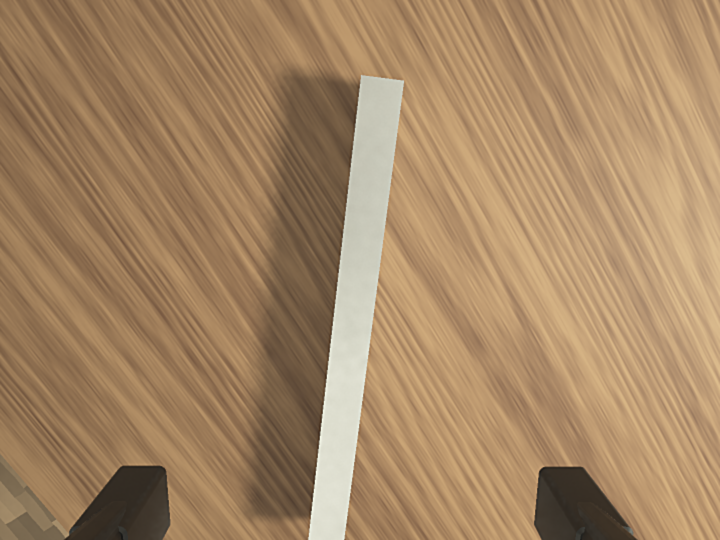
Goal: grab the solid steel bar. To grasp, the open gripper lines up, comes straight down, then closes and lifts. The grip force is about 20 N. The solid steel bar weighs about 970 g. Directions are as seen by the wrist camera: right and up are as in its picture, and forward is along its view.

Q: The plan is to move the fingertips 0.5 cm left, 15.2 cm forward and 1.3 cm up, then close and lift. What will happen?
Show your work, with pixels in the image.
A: Open fingertips: (276, 332) and (418, 333)
Their height above the table: 1.3 cm
Way in: clear.
The fingers overlap it by 1.5 cm from their tips.
Width at the pads: 1.9 cm
Once gripped, the pads press on it about 5° from head-on.
Weight: about 970 g
Center of mass: (351, 328), 0.3 cm horizontally from the middle of where it's gripped
The pads can hold that.
Answer: It's held firmly, and lifts cleanly.
